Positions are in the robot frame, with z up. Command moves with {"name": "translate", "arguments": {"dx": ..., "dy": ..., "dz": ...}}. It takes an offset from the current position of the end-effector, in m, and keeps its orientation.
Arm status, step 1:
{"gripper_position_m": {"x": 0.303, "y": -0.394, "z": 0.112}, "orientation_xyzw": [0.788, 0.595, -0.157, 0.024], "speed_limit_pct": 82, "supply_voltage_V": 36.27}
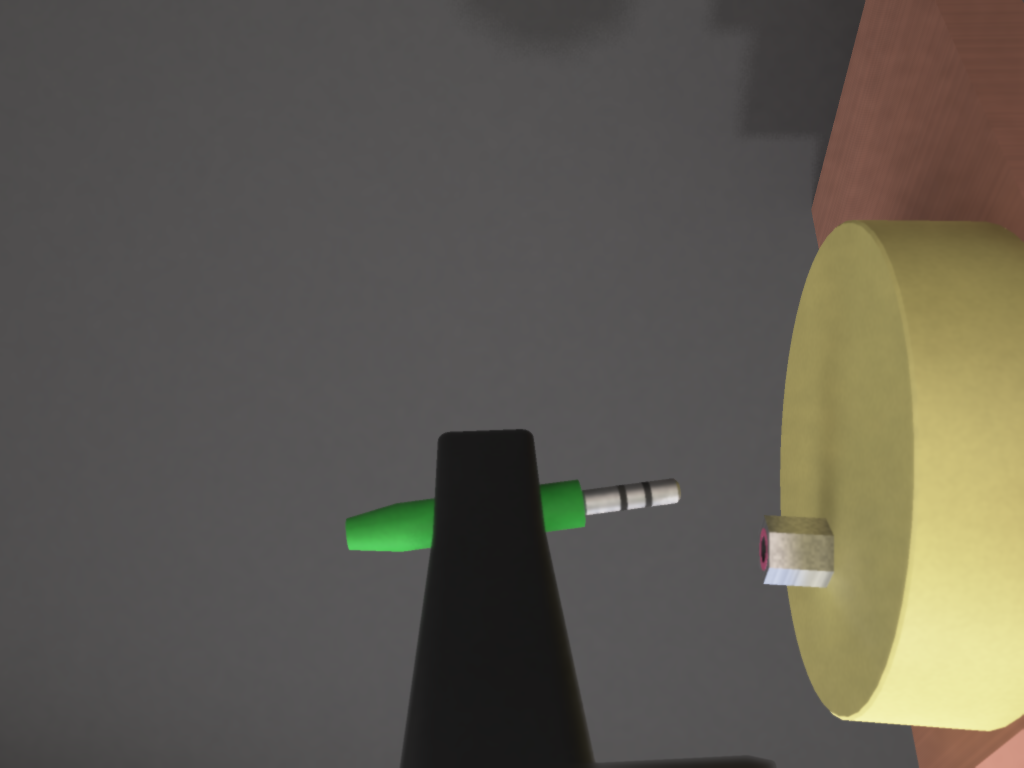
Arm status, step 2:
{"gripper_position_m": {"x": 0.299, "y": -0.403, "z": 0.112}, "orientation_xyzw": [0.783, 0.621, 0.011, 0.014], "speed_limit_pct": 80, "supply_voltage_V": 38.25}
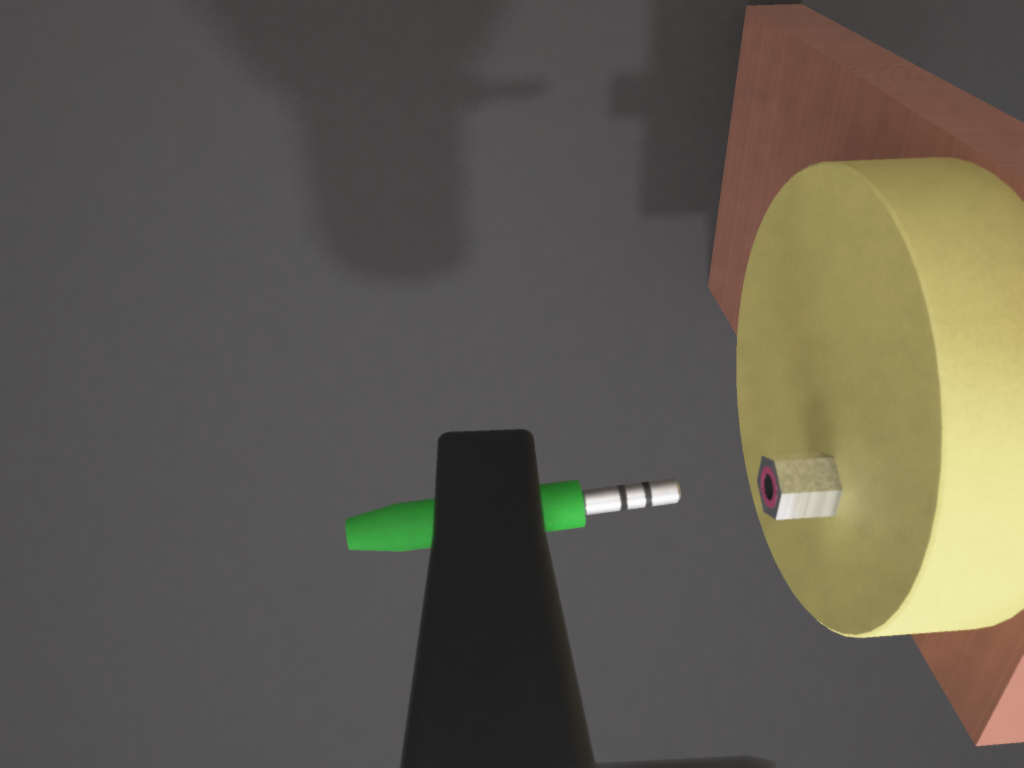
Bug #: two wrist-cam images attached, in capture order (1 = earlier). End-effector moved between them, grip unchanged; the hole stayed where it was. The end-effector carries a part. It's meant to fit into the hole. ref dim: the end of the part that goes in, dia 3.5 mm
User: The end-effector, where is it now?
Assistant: {"x": 0.299, "y": -0.403, "z": 0.112}
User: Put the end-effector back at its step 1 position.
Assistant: {"name": "translate", "arguments": {"dx": 0.004, "dy": 0.009, "dz": 0.000}}
